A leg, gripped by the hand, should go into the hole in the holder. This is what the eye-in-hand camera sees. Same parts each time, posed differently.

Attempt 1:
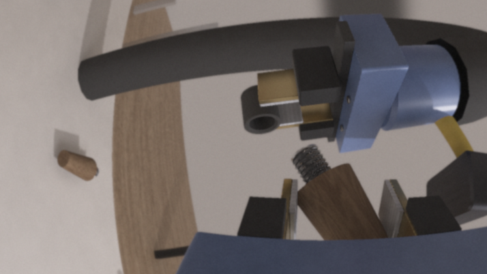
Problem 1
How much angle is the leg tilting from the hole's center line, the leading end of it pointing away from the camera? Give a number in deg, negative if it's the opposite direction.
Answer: -1
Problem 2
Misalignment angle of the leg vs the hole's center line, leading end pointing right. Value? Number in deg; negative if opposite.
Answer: -17
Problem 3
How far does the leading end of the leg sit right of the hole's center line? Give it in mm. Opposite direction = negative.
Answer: 19.5
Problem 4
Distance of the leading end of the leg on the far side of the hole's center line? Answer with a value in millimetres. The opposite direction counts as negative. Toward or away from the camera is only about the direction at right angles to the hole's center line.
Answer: -17.8
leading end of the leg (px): (303,152)
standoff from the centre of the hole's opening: 32.0 mm

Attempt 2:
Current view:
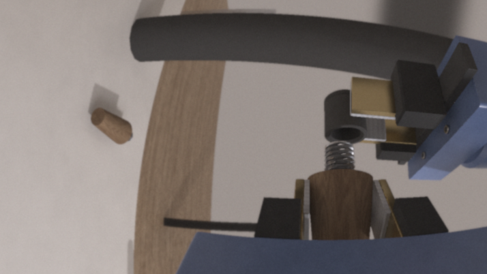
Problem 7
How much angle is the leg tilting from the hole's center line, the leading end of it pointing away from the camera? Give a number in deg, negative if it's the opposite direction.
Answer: 0
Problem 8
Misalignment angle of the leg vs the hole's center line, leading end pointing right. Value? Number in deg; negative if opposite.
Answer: 0
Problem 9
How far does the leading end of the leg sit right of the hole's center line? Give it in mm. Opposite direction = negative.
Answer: -3.8
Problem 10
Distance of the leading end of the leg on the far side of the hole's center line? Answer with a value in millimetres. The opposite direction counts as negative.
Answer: -3.2
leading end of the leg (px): (339,146)
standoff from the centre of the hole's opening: 7.9 mm

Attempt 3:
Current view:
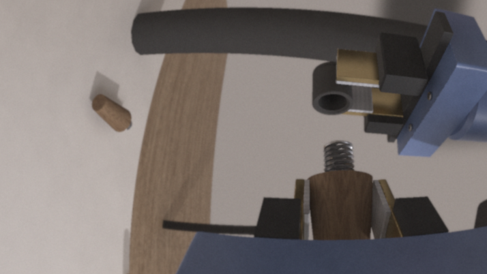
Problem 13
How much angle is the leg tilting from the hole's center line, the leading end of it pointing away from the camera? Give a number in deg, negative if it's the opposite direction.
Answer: -3
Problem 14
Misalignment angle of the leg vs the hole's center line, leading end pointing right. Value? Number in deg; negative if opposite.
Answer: -1
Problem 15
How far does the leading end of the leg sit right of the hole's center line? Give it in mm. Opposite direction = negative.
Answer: 2.2
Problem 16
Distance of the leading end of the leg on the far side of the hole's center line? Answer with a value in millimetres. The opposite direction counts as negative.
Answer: -0.4
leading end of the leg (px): (338,146)
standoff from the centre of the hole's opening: 26.9 mm

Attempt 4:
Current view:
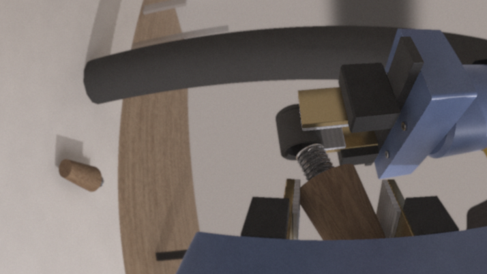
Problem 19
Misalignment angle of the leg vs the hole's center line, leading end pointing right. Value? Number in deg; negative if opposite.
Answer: -14
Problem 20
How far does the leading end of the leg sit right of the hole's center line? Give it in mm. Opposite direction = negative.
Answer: 3.3
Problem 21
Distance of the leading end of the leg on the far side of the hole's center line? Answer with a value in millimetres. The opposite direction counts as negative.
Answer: -3.9
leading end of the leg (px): (309,151)
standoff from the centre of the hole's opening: 2.8 mm

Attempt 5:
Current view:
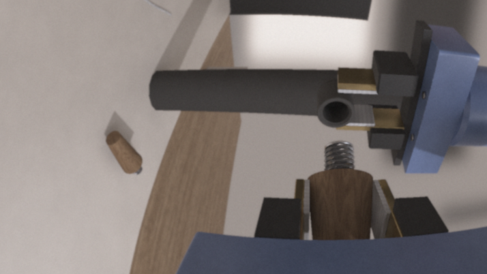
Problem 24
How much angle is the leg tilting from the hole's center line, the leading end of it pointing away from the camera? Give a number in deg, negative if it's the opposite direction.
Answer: -19
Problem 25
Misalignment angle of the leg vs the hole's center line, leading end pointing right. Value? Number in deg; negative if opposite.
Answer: 2
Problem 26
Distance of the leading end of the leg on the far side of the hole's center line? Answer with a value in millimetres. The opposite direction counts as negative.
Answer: -2.3
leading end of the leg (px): (338,147)
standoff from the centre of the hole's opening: 31.9 mm

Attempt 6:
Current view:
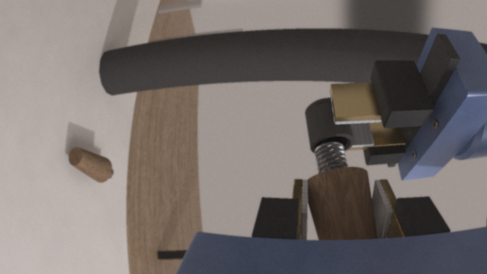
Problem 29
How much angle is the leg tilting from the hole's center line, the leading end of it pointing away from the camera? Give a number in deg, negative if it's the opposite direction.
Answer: 0
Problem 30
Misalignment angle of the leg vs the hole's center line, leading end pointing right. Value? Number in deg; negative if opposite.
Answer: -1
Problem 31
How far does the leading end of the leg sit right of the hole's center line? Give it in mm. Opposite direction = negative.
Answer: -2.4
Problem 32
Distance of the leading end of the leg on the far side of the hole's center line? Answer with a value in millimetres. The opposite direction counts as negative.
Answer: 0.8
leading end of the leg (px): (328,148)
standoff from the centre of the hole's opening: 0.6 mm

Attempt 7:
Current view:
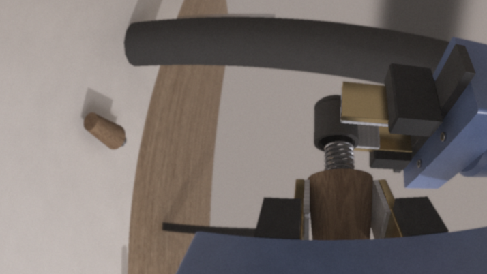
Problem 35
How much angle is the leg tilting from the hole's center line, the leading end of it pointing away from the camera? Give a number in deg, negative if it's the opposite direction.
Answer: 0
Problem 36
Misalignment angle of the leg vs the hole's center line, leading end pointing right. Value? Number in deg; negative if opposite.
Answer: 0
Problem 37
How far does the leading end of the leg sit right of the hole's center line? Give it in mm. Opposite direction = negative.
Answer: 1.2
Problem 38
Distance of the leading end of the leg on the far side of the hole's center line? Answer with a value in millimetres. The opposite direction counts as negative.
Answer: 1.9
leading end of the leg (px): (338,147)
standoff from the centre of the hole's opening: 0.9 mm

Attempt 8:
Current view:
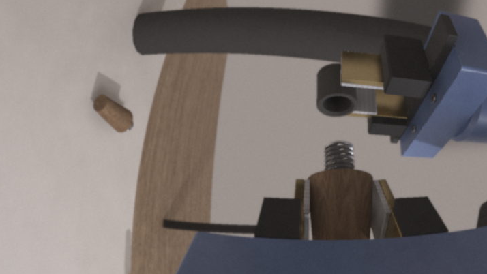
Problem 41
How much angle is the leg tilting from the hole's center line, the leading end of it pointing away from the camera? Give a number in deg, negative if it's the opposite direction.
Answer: 0
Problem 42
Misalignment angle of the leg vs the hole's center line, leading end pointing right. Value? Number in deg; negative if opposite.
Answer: 0
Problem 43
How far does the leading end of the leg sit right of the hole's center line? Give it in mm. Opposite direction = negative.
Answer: 0.0
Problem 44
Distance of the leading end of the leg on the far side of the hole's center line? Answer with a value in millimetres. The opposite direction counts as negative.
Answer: 0.0
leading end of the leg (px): (338,147)
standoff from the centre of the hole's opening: 26.0 mm
